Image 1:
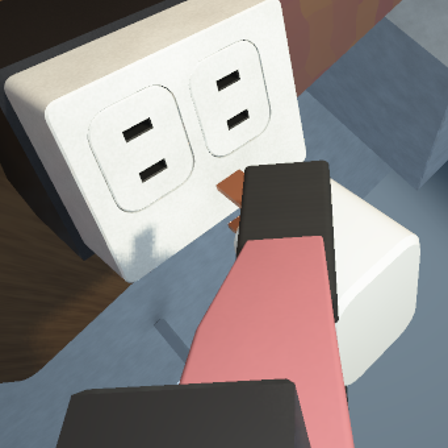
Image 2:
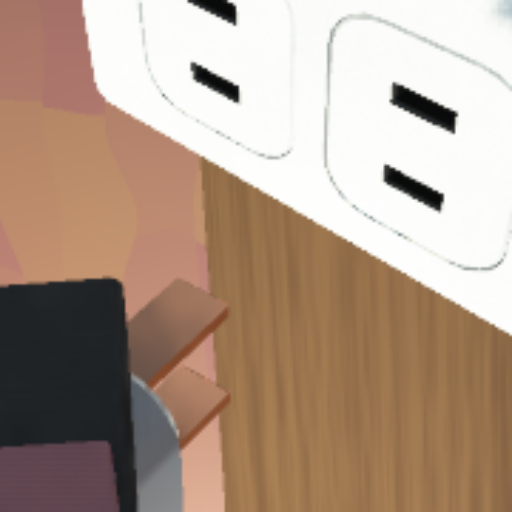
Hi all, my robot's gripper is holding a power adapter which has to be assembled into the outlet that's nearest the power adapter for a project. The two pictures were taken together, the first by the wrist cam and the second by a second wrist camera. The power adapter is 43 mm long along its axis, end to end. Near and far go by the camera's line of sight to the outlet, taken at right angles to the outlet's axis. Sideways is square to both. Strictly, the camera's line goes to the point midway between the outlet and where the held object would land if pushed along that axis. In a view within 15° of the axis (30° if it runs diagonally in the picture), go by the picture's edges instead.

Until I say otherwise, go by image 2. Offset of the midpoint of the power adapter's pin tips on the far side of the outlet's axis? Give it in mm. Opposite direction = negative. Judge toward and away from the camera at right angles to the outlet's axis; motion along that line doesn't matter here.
0.1
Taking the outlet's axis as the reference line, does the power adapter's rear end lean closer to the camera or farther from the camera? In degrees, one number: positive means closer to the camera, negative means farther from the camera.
8
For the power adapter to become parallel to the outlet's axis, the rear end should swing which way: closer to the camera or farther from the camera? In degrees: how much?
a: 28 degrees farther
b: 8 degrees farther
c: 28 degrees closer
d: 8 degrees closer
b
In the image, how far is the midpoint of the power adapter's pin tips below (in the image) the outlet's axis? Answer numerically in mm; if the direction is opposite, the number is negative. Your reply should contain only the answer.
-1.2
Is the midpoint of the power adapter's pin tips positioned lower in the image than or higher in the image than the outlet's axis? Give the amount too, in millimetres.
Higher, 1.2 mm
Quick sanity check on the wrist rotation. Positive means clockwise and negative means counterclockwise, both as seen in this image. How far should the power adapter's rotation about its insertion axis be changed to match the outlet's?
4°
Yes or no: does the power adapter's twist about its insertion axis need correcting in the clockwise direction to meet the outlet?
Yes
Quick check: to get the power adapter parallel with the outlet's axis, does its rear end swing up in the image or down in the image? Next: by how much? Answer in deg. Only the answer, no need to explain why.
Down, 1 degree
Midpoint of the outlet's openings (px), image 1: [146, 150]
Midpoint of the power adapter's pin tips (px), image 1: [233, 198]
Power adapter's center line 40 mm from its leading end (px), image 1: [369, 309]
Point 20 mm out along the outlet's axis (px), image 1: [190, 177]
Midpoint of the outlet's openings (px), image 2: [417, 149]
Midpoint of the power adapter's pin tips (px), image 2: [206, 339]
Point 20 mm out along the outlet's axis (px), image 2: [304, 260]
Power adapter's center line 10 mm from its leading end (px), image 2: [142, 400]
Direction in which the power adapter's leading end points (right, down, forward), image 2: [0.67, -0.56, 0.48]
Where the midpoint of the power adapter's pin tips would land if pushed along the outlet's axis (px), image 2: [409, 141]
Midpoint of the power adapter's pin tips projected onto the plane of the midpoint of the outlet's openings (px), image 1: [150, 150]
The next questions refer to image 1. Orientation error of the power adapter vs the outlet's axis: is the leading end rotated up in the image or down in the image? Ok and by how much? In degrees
Up, 7 degrees
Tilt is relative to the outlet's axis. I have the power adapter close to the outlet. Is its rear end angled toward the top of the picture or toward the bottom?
Bottom
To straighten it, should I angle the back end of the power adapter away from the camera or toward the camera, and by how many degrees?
Toward the camera, 5 degrees
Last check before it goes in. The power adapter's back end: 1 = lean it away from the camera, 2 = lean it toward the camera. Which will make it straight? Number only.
2
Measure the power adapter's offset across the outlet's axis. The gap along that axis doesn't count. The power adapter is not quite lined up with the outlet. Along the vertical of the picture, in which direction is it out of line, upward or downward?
Upward
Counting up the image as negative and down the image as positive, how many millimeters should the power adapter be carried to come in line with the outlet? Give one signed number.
+0.7 mm
